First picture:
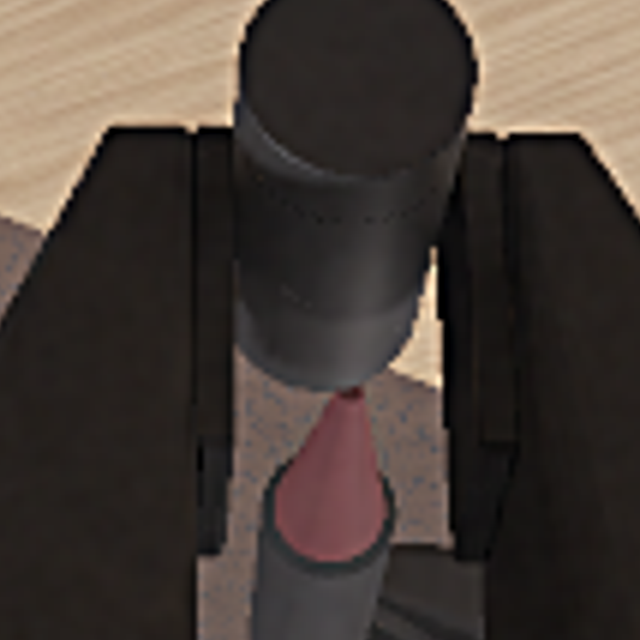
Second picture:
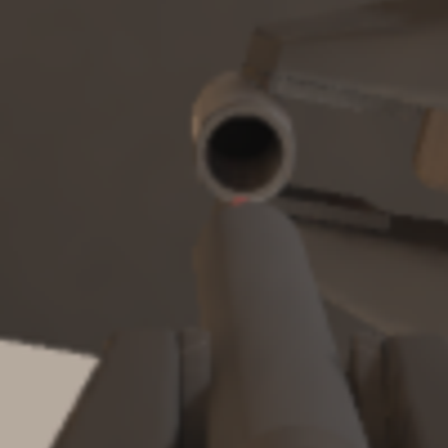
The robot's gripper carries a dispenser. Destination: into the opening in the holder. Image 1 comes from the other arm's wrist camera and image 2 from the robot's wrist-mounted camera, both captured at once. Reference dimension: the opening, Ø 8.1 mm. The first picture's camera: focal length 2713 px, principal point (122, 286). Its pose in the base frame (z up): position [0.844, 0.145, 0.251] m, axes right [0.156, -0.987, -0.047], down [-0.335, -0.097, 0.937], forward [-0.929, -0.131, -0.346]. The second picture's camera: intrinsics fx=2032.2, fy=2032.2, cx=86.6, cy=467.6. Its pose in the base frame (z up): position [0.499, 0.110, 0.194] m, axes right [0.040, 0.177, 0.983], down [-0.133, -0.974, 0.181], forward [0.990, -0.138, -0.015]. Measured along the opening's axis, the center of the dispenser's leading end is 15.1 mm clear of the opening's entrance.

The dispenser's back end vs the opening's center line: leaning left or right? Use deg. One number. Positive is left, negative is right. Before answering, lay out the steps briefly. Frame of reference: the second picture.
Leading end at (239, 204)
50 mm back along its center line: (263, 330)
If it were straight, that would be at (250, 322)
The difference has a component of 13.1 px right
At about 13.88 px/mm, that's 13.1 / 13.88 = 0.9 mm
Its back end leans asin(0.9 / 50) = 1° that way, so its leading end points left
Answer: -1
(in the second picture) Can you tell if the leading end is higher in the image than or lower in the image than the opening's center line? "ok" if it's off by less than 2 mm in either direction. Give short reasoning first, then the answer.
Leading end at (239, 204), opening at (244, 153)
Gap along the axis ≈ 15.1 mm
Pushed straight in, it lands at (236, 178)
Its miss has a component of 25.5 px down in the image
Scale that way ≈ 9.74 px/mm
Offset = 25.5 / 9.74 = 2.6 mm
Answer: lower
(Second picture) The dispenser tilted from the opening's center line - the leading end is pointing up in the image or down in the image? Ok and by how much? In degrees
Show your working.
Leading end at (239, 204)
50 mm back along its center line: (263, 330)
If it were straight, that would be at (250, 322)
The difference has a component of 7.6 px down in the image
At about 13.51 px/mm, that's 7.6 / 13.51 = 0.6 mm
Its back end leans asin(0.6 / 50) = 1° that way, so its leading end points up in the image
Answer: 1° up
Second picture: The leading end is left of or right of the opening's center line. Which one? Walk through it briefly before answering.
Leading end at (239, 204), opening at (244, 153)
Gap along the axis ≈ 15.1 mm
Pushed straight in, it lands at (236, 178)
Its miss has a component of 6.8 px left
Scale that way ≈ 9.77 px/mm
Offset = 6.8 / 9.77 = 0.7 mm
Answer: left
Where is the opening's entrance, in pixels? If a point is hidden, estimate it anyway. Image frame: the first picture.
(319, 300)
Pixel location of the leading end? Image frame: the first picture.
(350, 389)
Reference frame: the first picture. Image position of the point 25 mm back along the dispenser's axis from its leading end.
(327, 518)
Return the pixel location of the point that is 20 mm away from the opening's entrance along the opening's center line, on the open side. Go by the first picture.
(300, 418)
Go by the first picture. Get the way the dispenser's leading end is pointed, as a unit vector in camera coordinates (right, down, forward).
[-0.02, -0.38, -0.93]
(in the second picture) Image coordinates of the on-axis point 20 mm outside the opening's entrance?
(248, 185)
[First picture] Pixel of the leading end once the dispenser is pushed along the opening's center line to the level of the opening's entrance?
(370, 298)
